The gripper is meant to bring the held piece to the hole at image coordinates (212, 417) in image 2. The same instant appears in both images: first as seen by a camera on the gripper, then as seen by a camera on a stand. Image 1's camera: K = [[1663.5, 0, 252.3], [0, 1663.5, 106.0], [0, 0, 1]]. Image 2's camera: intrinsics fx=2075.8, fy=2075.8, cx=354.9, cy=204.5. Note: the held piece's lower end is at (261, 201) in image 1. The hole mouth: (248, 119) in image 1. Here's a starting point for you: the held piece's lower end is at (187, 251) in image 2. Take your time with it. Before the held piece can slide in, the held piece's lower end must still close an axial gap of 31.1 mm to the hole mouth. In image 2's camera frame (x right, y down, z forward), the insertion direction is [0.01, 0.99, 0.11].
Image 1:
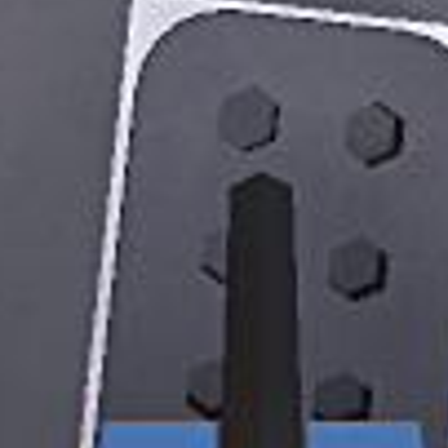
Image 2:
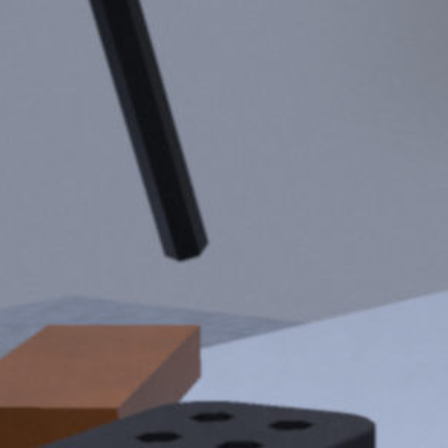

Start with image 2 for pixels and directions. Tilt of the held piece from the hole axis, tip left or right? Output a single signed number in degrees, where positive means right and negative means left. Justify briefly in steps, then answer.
Tip at (187, 251)
30 mm back along its center line: (143, 99)
If it were straight, that would be at (183, 80)
The difference has a component of 39.7 px left
At about 5.89 px/mm, that's 39.7 / 5.89 = 6.7 mm
Its back end leans asin(6.7 / 30) = 13° that way, so its tip points right
Answer: 13
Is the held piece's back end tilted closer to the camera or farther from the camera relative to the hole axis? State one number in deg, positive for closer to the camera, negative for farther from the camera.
21
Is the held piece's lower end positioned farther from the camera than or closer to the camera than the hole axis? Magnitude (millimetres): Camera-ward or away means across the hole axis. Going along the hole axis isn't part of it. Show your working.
Tip at (187, 251), hole at (212, 417)
Gap along the axis ≈ 31.1 mm
Pushed straight in, it lands at (191, 426)
Its miss has a component of 8.5 px closer to the camera
Scale that way ≈ 1.21 px/mm
Offset = 8.5 / 1.21 = 7.0 mm
Answer: closer, 7.0 mm
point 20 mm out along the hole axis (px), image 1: (257, 125)
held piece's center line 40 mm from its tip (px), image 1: (261, 420)
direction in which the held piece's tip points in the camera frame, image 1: [0.00, -0.43, 0.90]
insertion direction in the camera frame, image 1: [-0.06, -0.02, 1.00]
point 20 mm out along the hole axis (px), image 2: (209, 307)
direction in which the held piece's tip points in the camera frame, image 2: [0.21, 0.86, 0.46]
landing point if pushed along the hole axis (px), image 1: (246, 181)
